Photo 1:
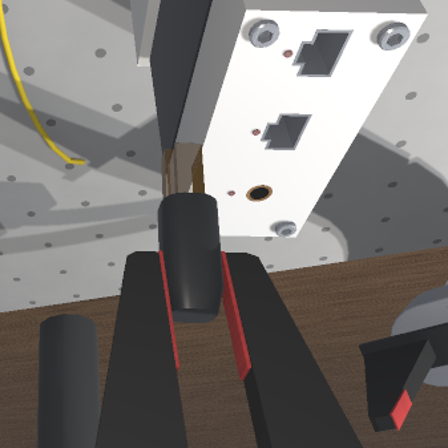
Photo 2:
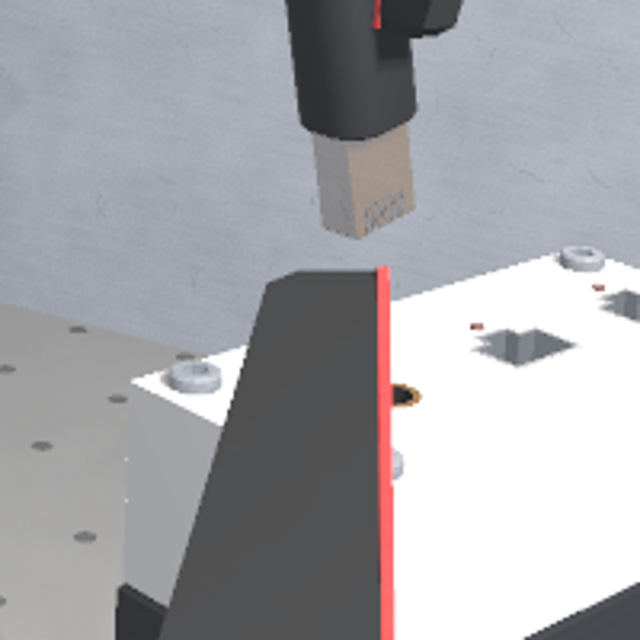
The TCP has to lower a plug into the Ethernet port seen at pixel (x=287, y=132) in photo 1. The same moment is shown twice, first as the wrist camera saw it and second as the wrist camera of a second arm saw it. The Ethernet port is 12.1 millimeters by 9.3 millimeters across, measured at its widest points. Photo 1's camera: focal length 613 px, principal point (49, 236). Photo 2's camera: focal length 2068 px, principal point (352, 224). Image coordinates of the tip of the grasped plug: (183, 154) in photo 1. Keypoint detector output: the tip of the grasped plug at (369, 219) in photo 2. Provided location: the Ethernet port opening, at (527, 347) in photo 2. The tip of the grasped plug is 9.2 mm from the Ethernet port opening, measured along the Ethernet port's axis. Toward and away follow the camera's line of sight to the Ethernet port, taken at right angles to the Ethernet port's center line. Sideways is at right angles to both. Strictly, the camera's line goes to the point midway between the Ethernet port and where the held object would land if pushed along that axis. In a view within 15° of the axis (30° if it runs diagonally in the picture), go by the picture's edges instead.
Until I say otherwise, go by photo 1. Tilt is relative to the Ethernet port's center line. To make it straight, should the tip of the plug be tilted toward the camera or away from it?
The tip should be tilted 10° away from the camera.
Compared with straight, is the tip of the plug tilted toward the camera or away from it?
The tip is tilted 10° toward the camera.
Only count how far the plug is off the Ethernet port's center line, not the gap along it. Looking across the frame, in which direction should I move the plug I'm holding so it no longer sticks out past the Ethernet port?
To the right.
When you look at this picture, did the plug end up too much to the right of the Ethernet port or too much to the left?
left
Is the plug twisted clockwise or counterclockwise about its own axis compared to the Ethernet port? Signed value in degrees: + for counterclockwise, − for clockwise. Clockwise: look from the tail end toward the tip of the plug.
0
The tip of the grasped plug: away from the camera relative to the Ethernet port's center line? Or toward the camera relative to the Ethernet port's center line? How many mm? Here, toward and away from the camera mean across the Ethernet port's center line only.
12.0 mm toward
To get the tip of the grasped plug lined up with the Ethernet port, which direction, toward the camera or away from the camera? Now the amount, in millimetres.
12.0 mm away
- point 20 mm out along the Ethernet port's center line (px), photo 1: (304, 188)
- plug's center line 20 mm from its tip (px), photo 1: (187, 223)
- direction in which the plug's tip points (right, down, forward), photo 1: [0.04, -0.91, 0.41]
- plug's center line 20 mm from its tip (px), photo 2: (355, 84)
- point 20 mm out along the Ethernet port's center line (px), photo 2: (541, 200)
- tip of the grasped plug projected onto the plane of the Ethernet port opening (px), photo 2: (364, 282)
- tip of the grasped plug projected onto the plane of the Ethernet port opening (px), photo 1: (179, 129)
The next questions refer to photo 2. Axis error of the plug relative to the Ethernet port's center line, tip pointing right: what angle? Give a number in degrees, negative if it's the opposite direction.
+9
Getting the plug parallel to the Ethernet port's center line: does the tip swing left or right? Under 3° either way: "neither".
left
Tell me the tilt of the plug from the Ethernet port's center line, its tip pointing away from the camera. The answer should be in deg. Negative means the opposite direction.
+8
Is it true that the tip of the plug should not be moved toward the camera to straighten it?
No
